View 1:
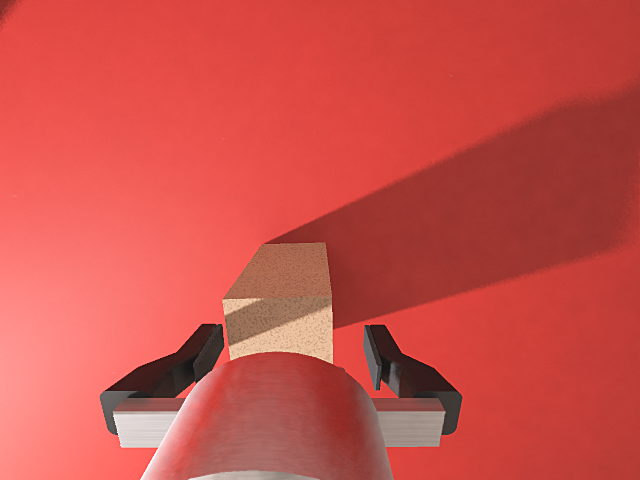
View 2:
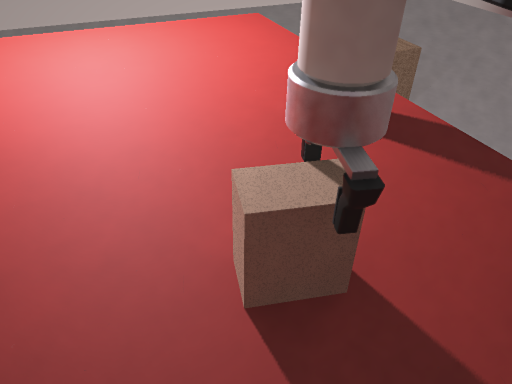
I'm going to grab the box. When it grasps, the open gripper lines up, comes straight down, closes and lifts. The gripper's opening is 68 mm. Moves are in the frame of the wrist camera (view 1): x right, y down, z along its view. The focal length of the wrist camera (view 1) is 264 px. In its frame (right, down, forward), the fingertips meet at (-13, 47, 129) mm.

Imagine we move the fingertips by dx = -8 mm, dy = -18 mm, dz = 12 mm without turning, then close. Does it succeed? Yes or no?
Yes

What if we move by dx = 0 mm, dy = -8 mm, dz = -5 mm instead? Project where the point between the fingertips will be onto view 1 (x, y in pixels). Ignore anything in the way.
(292, 322)

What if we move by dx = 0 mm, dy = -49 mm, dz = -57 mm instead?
(273, 232)

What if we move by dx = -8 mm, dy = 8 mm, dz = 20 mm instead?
(282, 336)

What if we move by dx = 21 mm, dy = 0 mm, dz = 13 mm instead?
(335, 326)

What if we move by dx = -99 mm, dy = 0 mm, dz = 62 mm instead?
(165, 304)

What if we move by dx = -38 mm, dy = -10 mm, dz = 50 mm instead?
(245, 293)

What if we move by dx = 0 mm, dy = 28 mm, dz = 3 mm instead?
(294, 389)

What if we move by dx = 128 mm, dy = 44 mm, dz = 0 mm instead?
(556, 425)
